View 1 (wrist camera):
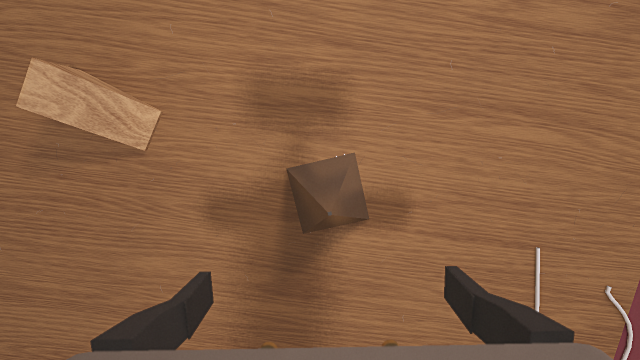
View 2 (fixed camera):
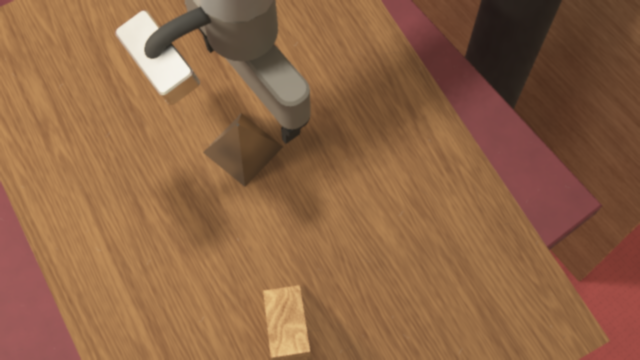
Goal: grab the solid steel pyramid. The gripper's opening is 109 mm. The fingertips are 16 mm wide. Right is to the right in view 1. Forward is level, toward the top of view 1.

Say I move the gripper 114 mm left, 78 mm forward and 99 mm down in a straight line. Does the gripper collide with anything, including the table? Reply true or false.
true
